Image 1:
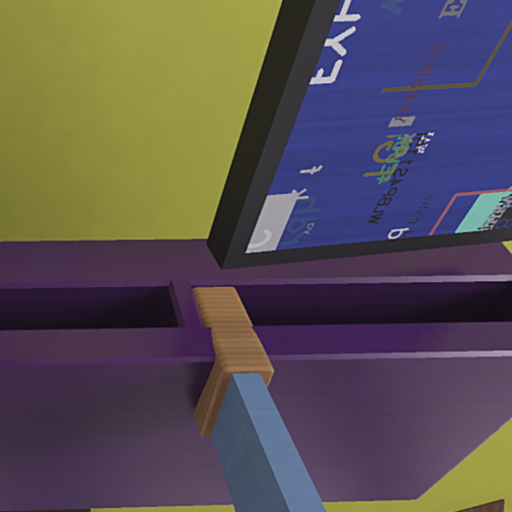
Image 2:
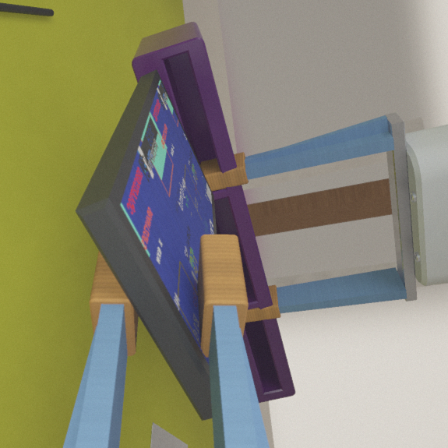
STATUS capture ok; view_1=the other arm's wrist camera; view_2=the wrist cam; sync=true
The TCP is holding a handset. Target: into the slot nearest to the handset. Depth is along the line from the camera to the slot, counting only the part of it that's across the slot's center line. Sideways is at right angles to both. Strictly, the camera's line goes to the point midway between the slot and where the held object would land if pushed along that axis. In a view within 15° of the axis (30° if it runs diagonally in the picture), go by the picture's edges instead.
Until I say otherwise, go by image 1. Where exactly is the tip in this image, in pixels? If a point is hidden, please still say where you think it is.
(362, 246)
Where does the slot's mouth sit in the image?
(365, 299)
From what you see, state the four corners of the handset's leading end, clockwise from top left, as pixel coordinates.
(212, 252), (489, 225), (507, 241), (223, 269)
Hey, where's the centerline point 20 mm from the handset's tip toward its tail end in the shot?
(410, 160)
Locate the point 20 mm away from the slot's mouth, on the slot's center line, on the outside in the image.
(415, 223)
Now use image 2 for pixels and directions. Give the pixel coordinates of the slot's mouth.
(196, 129)
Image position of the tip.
(179, 138)
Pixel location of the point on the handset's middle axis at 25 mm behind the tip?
(177, 158)
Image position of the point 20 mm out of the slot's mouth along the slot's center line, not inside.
(198, 143)
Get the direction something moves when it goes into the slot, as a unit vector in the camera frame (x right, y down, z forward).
[0.01, -0.47, 0.88]
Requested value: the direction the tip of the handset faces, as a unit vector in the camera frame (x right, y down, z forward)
[0.05, -0.48, 0.88]
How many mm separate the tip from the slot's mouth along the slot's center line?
6.8 mm
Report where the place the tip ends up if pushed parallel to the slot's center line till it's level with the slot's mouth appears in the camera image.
(179, 134)
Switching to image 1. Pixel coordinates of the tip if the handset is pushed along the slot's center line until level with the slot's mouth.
(348, 270)
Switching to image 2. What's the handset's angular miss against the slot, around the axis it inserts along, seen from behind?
7 degrees counterclockwise
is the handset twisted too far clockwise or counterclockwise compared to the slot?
counterclockwise
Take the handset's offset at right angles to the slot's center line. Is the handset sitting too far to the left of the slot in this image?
Yes
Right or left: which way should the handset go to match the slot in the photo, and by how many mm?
Right, 7.9 mm
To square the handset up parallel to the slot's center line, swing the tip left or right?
Left
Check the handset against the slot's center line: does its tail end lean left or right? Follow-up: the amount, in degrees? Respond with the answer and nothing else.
2° left
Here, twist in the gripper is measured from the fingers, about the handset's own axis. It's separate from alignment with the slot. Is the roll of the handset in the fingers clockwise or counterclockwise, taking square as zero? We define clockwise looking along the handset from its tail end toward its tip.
Counterclockwise
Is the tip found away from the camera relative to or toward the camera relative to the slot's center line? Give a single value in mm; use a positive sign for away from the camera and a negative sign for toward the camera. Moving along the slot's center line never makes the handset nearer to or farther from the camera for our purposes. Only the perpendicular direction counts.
1.6
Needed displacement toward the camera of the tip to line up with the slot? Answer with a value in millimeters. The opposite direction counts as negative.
1.6
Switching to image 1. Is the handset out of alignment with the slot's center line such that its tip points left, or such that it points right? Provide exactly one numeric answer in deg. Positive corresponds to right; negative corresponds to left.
1
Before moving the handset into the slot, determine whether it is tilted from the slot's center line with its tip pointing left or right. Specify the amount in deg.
1° right
